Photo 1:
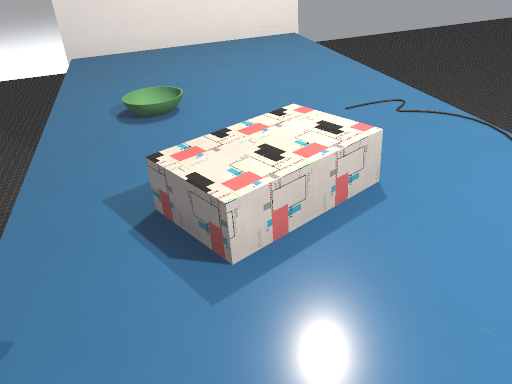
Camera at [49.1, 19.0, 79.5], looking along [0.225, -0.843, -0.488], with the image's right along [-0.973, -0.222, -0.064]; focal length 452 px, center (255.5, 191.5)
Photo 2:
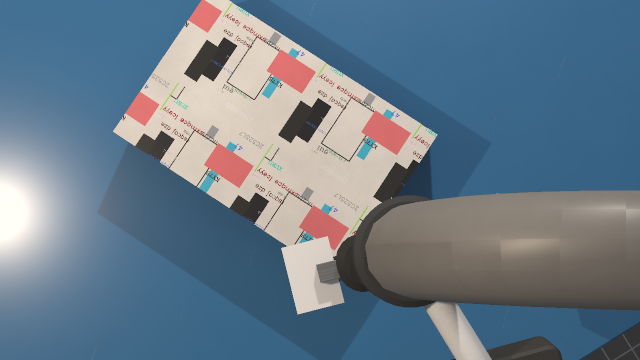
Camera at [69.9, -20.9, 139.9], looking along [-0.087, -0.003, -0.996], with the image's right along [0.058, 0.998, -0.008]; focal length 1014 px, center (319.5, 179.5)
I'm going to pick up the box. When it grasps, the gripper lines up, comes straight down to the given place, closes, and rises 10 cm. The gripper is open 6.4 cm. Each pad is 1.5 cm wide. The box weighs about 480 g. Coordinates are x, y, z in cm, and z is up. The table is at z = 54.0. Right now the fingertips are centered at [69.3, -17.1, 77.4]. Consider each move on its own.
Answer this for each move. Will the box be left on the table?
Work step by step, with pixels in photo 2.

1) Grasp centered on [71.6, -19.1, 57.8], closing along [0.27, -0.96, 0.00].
Open fingertips: [313, 300] and [388, 274]
Their height above the table: 3.8 cm
Way in: clear.
The fingers overlap it by 2.1 cm from their tips.
They meet a corner or a slope.
That's too steep for friction to hold.
Answer: Yes.

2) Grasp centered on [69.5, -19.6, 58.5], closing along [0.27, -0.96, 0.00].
Open fingertips: [305, 274] and [381, 249]
Their height above the table: 4.5 cm
Way in: clear.
The fingers overlap it by 2.0 cm from their tips.
They meet a corner or a slope.
That's too steep for friction to hold.
Answer: Yes.
